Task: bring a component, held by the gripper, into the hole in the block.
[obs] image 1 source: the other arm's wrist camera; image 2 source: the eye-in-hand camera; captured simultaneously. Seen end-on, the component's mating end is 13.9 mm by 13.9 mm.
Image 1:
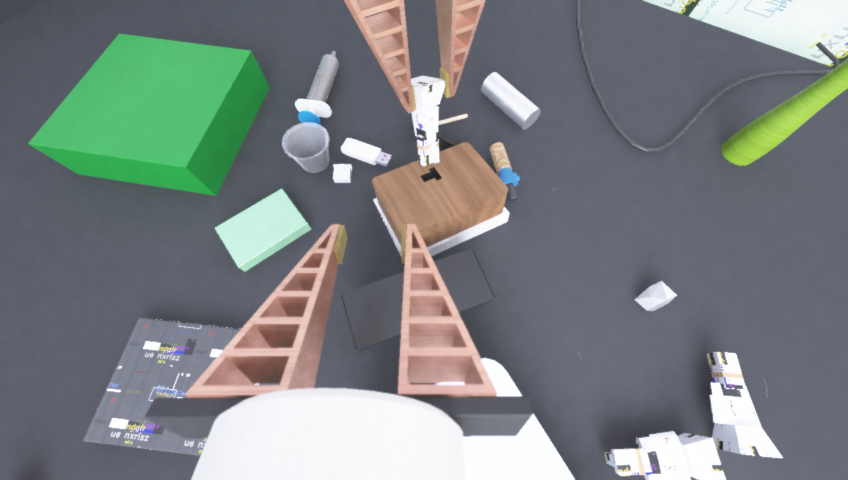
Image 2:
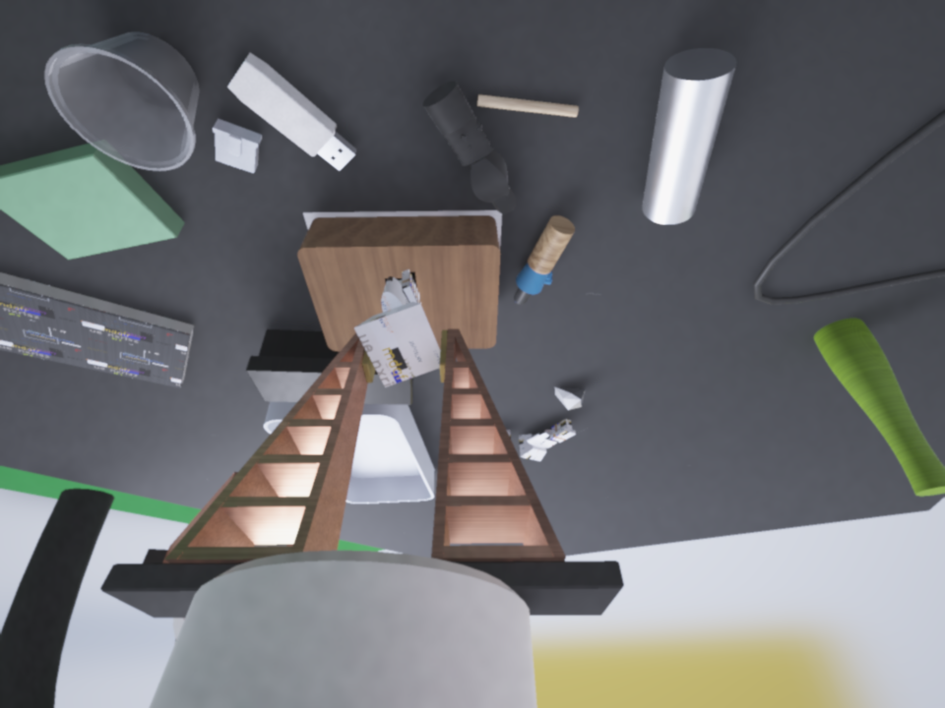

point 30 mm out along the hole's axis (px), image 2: (395, 323)
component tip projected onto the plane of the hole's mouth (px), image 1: (428, 170)
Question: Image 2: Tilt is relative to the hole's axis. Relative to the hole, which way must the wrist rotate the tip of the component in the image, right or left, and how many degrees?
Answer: Right, 3 degrees
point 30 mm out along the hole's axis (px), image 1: (428, 148)
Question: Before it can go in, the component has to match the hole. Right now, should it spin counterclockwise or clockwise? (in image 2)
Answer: clockwise
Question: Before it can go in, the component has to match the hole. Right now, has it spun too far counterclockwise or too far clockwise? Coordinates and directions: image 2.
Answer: counterclockwise
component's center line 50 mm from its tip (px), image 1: (423, 101)
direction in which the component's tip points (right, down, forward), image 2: [-0.16, -0.47, 0.87]
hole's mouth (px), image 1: (430, 175)
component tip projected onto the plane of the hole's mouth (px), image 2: (402, 274)
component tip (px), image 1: (427, 162)
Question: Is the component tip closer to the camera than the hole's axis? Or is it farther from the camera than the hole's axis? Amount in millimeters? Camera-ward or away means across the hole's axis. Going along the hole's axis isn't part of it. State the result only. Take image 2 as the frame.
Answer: closer, 6.4 mm
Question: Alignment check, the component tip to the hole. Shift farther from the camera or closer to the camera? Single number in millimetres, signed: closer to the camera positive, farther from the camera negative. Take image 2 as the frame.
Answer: -6.4
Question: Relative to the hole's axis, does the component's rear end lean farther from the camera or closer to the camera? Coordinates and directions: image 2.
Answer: closer
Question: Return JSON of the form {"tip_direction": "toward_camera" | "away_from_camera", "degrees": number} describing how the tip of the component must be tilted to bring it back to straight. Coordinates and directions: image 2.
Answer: {"tip_direction": "toward_camera", "degrees": 18}
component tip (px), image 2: (401, 286)
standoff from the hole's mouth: 9.7 mm
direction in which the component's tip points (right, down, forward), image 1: [0.08, 0.78, 0.62]
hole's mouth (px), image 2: (401, 284)
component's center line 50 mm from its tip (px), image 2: (401, 330)
